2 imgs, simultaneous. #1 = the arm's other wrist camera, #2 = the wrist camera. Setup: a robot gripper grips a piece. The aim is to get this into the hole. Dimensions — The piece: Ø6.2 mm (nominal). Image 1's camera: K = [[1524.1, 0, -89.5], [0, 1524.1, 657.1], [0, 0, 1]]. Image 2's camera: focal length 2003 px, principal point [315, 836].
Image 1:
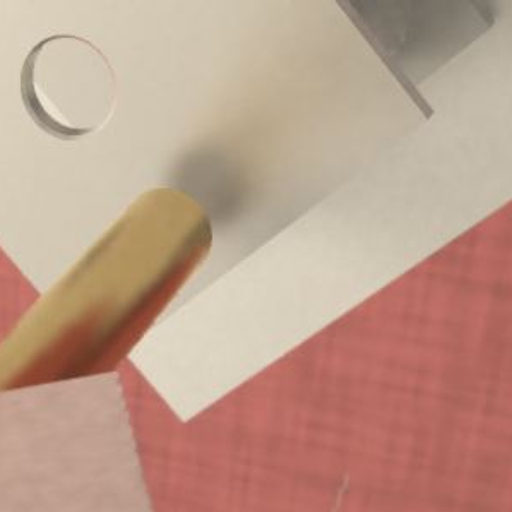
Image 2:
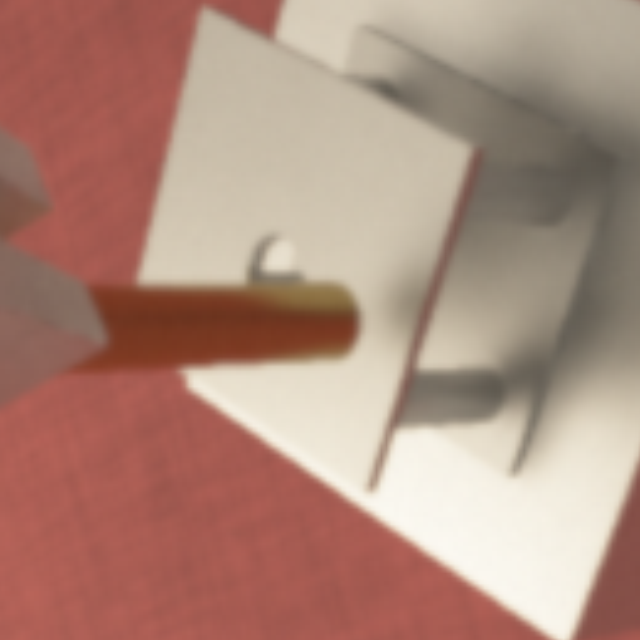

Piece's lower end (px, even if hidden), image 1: [169, 230]
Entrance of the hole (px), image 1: [67, 88]
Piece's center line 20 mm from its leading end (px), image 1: [48, 366]
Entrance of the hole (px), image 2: [274, 277]
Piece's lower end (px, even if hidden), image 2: [339, 321]
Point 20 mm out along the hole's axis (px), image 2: [88, 278]
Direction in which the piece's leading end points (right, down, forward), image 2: [0.71, -0.20, 0.68]
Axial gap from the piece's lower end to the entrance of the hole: 3.4 mm
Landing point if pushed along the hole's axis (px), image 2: [368, 320]
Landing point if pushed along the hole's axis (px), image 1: [187, 210]

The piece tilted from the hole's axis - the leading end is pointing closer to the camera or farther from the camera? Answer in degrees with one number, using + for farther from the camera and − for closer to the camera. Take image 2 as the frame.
0

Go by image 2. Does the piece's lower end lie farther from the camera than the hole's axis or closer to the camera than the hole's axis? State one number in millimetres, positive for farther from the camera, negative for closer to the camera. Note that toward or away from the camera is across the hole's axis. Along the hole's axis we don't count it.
-10.8
